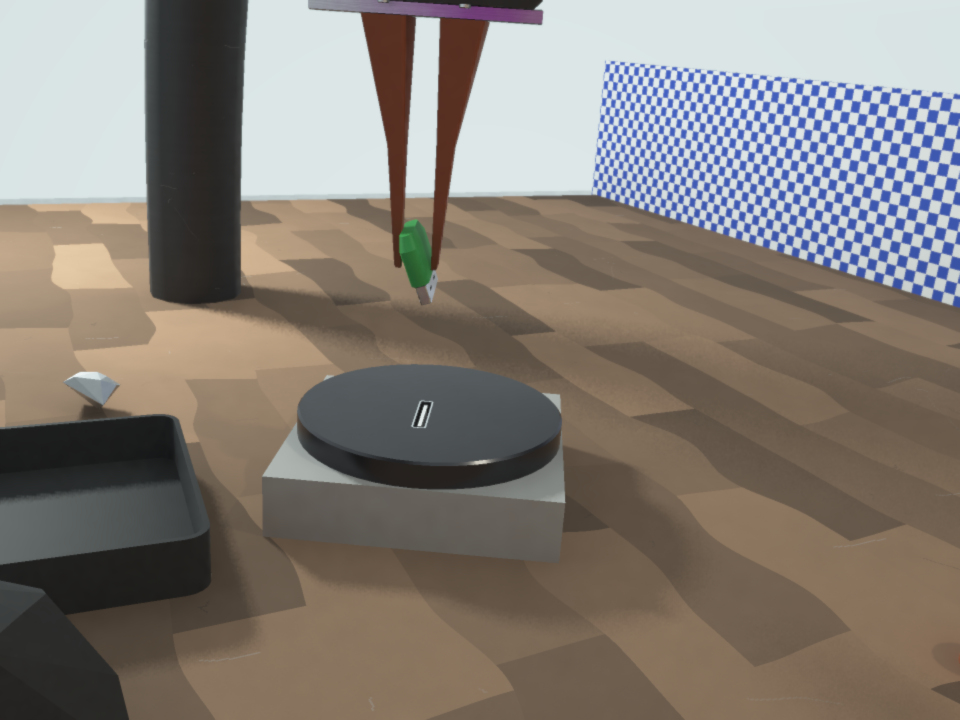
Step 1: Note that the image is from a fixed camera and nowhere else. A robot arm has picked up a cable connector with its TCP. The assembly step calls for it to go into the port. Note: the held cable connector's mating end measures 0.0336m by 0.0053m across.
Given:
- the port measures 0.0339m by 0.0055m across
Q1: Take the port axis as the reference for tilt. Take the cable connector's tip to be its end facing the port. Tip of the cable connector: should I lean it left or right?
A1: Left.
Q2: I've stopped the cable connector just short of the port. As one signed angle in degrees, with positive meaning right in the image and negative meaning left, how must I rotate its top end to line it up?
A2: 20.4°
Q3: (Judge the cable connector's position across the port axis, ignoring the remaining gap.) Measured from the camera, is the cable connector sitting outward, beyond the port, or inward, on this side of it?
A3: Outward
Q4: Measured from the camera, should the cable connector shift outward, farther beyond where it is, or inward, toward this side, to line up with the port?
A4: Inward
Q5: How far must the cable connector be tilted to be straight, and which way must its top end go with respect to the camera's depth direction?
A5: 3.7 degrees, top end away from the camera
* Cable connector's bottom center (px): [429, 291]
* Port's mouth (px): [422, 414]
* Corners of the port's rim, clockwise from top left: [421, 401], [432, 402], [424, 427], [412, 426]
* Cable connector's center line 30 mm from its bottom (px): [410, 232]
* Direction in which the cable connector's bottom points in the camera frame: [0.28, 0.88, 0.37]
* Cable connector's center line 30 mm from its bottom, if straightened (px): [433, 229]
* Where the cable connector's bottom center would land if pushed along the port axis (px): [423, 410]
